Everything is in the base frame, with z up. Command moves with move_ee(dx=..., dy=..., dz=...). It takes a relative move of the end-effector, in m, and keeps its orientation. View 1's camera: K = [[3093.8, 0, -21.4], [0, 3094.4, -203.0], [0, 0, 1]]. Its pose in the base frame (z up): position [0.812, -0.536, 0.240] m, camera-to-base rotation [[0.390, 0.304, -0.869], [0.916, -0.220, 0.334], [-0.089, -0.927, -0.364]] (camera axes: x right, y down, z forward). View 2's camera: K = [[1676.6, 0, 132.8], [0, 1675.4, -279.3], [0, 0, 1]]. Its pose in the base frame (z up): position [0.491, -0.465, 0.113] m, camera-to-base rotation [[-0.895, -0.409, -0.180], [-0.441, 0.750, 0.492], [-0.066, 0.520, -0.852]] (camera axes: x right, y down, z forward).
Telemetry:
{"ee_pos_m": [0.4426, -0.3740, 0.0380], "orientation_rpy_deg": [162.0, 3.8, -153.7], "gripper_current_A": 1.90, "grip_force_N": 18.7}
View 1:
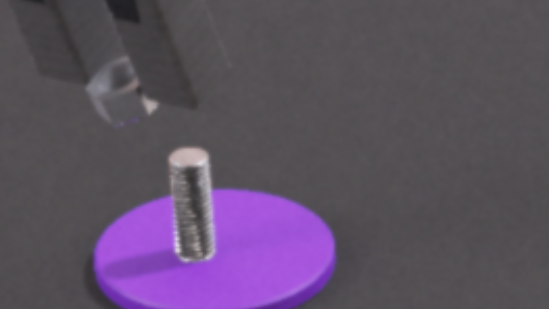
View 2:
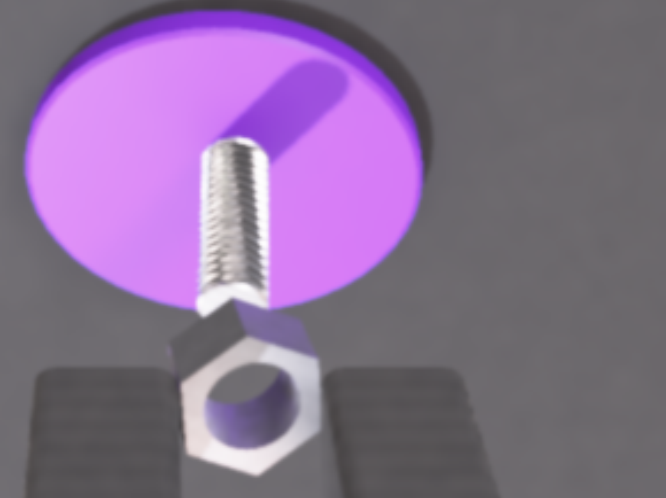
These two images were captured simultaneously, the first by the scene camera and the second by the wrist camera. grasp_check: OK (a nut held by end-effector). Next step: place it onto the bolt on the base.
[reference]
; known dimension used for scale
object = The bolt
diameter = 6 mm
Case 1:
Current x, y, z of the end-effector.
[0.4426, -0.3740, 0.0380]

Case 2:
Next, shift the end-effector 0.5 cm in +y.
move_ee(dx=0.0000, dy=0.0050, dz=0.0000)

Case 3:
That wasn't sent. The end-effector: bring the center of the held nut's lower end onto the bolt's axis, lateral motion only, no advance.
move_ee(dx=-0.0050, dy=0.0103, dz=0.0000)
